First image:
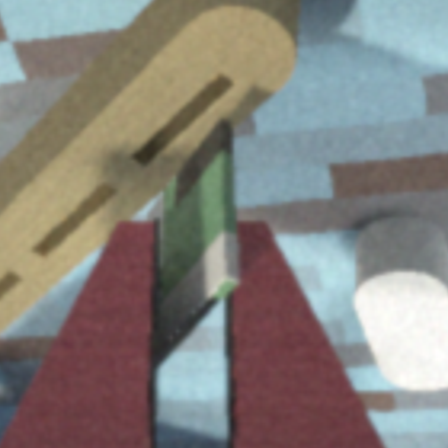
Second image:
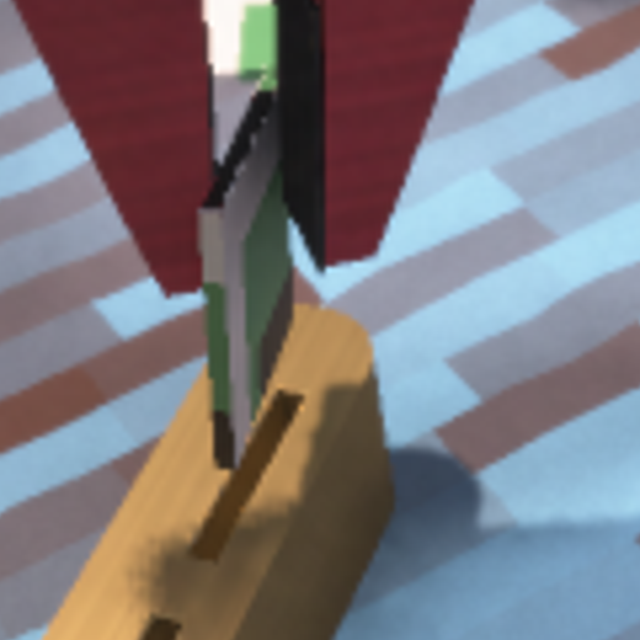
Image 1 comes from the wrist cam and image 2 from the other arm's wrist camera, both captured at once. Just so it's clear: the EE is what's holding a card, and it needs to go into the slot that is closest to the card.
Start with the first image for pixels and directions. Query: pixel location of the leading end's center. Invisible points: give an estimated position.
(187,168)
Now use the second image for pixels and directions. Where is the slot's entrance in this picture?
(248,470)
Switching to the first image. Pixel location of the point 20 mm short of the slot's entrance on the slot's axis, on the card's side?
(164,209)
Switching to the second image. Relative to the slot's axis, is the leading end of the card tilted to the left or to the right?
Left
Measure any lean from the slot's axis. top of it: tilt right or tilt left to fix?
left
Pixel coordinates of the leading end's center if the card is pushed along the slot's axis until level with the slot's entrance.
(270,463)
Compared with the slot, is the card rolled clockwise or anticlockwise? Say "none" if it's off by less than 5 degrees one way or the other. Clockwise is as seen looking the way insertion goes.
Anticlockwise
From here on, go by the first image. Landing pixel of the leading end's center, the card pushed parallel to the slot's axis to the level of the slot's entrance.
(195,124)
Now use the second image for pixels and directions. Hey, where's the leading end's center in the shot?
(256,391)
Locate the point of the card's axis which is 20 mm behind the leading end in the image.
(249,237)
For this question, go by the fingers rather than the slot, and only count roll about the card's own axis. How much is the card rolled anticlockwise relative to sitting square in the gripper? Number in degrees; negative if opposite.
-29
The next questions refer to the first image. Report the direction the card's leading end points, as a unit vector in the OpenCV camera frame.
[0.00, -0.70, 0.71]
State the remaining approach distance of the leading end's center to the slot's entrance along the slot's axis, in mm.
11 mm
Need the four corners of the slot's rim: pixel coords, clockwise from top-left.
(129,158), (220,74), (235,85), (144,168)
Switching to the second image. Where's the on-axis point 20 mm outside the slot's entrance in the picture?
(218,330)
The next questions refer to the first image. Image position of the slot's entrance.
(180,123)
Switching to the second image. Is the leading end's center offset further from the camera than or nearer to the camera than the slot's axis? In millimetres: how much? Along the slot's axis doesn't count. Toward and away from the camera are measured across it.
0 mm
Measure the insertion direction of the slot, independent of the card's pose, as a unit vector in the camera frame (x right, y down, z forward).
[0.11, 0.75, 0.65]
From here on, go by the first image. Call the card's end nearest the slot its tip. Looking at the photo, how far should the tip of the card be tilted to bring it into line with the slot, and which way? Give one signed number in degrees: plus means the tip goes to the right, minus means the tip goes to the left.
7°
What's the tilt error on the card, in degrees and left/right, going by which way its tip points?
7° left
